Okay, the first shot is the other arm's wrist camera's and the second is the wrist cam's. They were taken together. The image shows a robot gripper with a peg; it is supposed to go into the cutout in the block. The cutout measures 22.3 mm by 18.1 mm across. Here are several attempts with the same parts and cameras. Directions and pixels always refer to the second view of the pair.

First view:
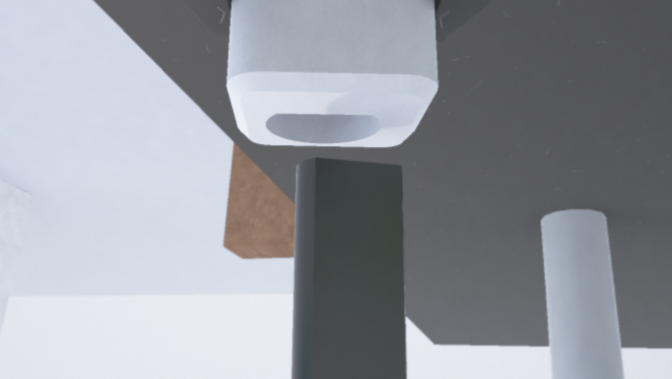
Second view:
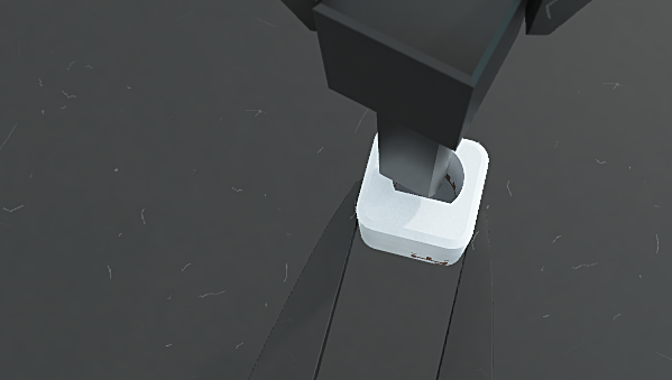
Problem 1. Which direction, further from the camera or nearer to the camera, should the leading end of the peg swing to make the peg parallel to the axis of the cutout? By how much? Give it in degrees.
0 deg

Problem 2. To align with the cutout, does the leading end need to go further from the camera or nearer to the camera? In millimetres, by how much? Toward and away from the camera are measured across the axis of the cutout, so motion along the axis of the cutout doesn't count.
1.5 mm further
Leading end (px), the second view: (412, 170)
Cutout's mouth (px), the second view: (428, 175)
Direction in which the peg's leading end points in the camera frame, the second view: [0.01, 0.29, 0.96]

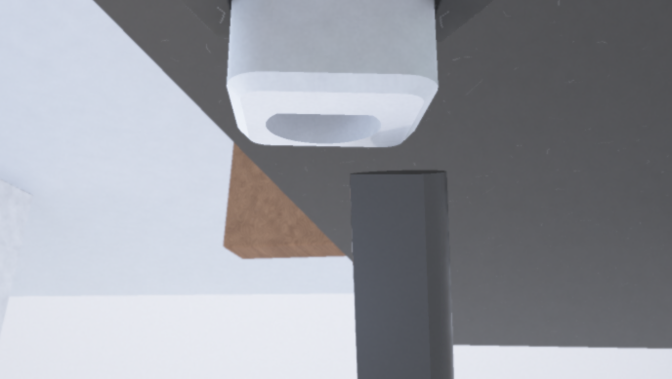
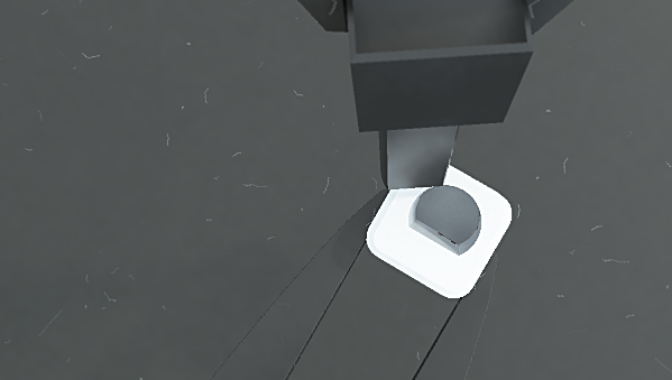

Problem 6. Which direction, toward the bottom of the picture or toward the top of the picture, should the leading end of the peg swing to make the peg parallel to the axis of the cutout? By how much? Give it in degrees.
17 deg up

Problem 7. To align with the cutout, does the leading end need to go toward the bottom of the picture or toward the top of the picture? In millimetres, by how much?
15.7 mm down
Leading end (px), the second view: (413, 169)
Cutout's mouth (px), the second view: (444, 221)
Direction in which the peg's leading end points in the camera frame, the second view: [0.01, 0.29, 0.96]

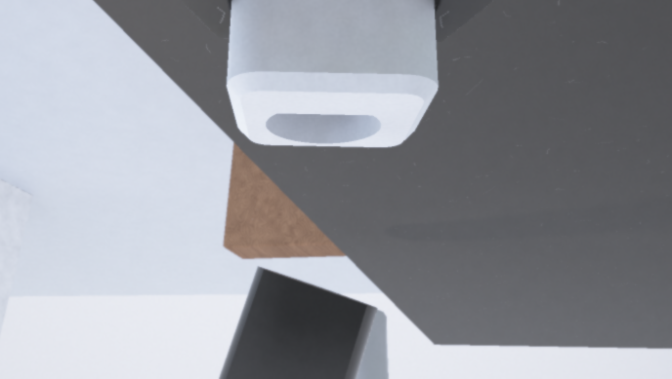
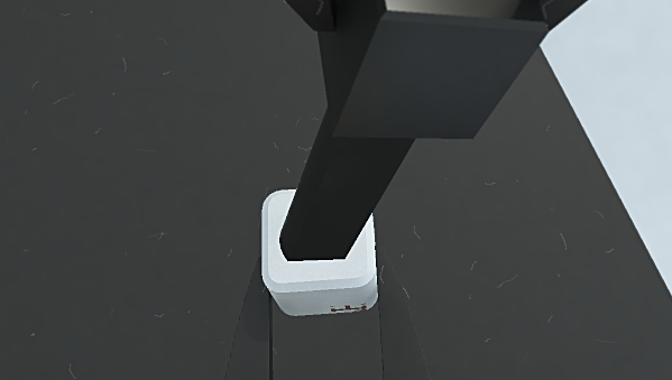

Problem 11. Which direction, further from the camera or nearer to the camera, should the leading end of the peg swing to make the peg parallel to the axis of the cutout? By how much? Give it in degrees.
1 deg further

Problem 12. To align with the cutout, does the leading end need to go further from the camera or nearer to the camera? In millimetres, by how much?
15.3 mm further
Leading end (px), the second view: (314, 241)
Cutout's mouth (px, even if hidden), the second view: (319, 227)
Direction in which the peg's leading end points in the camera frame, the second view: [-0.28, 0.51, 0.82]
